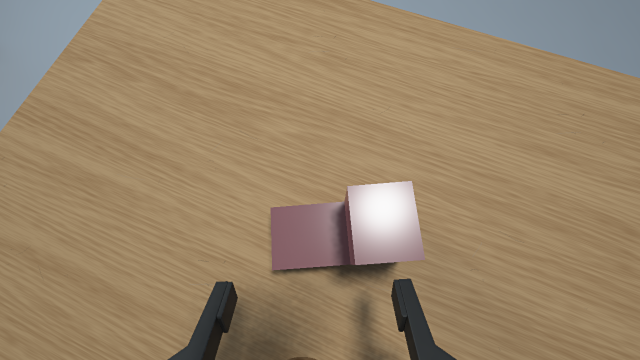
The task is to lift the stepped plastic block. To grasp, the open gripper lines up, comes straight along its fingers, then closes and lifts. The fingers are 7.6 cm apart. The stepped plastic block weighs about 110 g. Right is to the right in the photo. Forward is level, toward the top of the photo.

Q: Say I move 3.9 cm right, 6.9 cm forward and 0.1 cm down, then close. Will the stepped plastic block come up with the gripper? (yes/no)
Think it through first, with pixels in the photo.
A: Open fingertips: (315, 157) and (454, 152)
Their height above the table: 6.2 cm
Way in: clear.
Between the pads: nothing. They close 0.5 cm to the side of it.
Answer: no

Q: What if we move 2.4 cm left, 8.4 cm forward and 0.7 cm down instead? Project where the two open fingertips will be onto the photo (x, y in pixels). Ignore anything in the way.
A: (211, 138) and (338, 133)

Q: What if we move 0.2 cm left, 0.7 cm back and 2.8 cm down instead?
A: (247, 298) and (380, 297)
